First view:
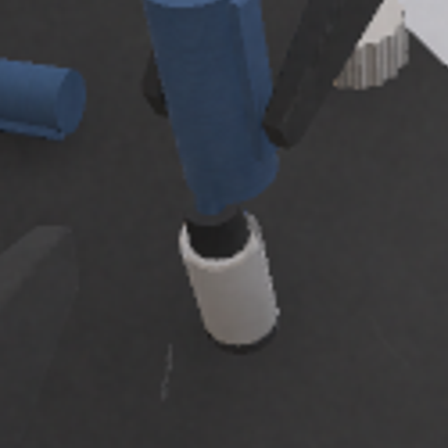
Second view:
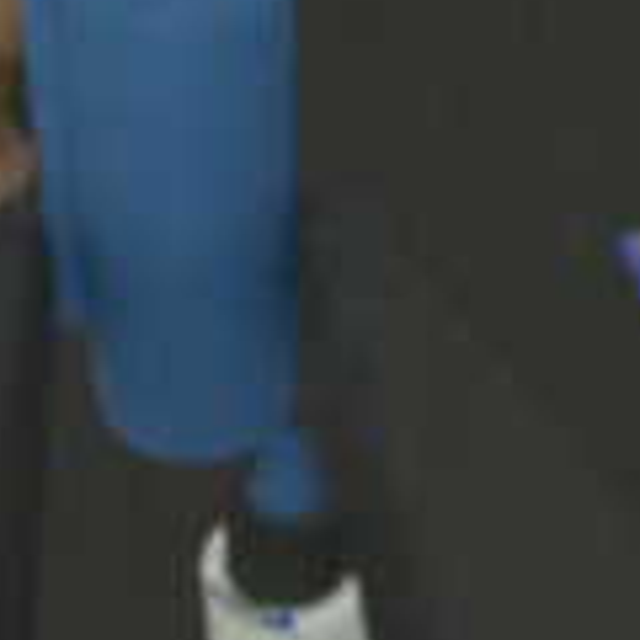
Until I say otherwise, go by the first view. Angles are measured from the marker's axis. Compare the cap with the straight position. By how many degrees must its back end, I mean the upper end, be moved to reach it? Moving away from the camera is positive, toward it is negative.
-2°
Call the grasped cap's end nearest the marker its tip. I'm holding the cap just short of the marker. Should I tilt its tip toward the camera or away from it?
Away from the camera.
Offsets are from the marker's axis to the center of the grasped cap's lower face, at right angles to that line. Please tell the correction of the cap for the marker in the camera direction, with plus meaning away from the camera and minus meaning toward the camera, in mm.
+5.5 mm
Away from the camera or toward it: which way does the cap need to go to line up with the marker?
away
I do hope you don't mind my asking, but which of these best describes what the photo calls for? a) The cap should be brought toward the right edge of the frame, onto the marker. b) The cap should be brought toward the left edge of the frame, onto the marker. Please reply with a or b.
b
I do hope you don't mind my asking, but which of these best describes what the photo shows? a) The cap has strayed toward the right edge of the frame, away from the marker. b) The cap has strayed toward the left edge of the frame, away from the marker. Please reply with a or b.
a
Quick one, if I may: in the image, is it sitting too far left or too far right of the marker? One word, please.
right
